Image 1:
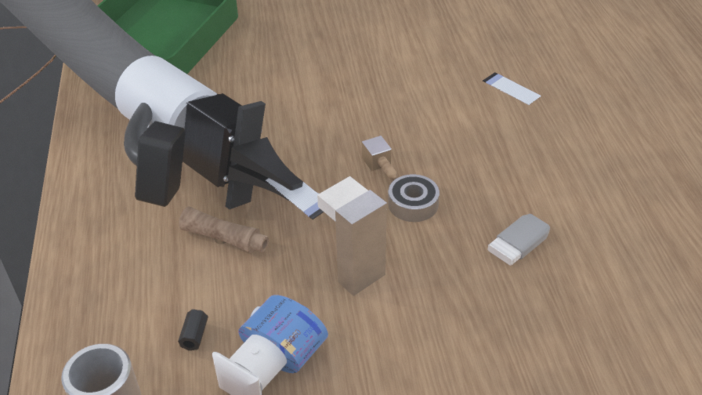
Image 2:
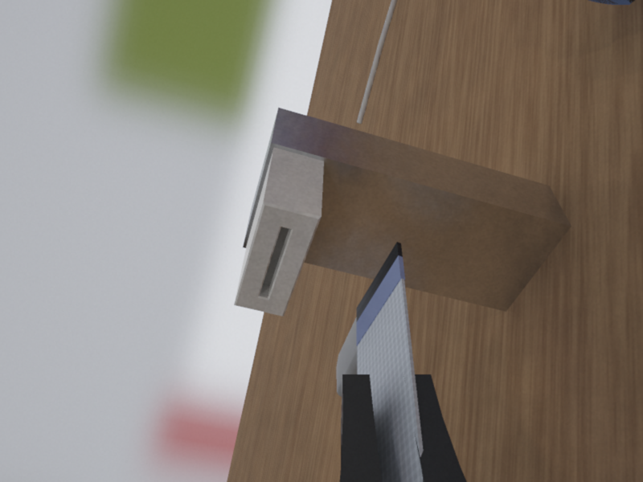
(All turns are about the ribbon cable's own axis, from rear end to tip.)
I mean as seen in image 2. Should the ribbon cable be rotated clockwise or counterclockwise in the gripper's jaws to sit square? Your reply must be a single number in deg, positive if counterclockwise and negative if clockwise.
21

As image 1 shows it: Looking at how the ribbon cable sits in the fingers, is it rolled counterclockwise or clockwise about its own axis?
Counterclockwise

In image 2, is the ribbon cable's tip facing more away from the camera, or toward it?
Away

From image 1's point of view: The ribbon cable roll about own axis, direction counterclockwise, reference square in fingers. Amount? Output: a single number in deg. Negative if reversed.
21
